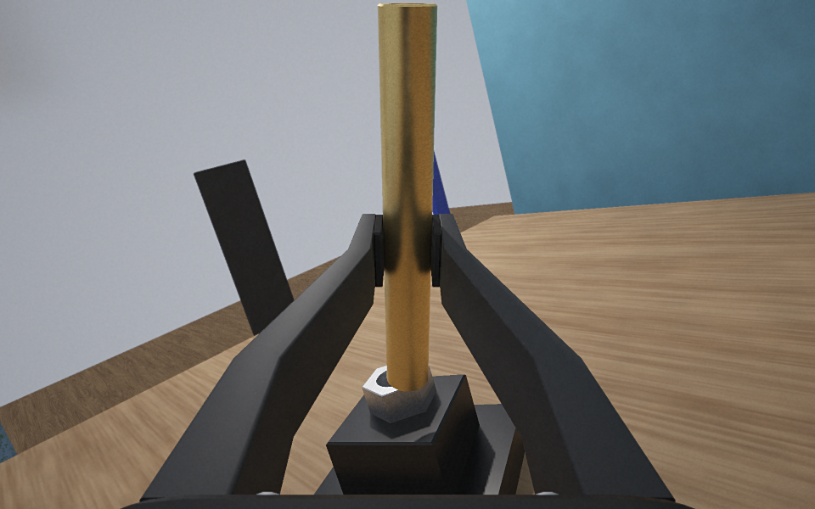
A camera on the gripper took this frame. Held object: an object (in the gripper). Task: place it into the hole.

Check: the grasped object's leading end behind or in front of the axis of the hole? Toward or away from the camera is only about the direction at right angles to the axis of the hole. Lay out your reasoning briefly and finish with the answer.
Tip at [407, 376], hole at [395, 375]
Gap along the axis ≈ 6.1 mm
Pushed straight in, it lands at [411, 390]
Its miss has a component of 19.2 px toward the viewer
Scale that way ≈ 1.17 px/mm
Offset = 19.2 / 1.17 = 16.4 mm
So: In front
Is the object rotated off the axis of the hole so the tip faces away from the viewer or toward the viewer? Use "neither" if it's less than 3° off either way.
Away
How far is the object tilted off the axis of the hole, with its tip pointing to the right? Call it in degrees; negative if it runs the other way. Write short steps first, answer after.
Tip at [407, 376]
50 mm back along its center line: [407, 261]
If it were straight, that would be at [370, 253]
The difference has a component of 31.7 px to the right
At about 2.91 px/mm, that's 31.7 / 2.91 = 10.9 mm
Its top leans asin(10.9 / 50) = 13° that way, so its tip points to the left
So: -13
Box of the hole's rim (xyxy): [376, 365, 415, 387]
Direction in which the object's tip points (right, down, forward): [0.00, 0.88, 0.47]
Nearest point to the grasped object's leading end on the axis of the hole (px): [391, 362]
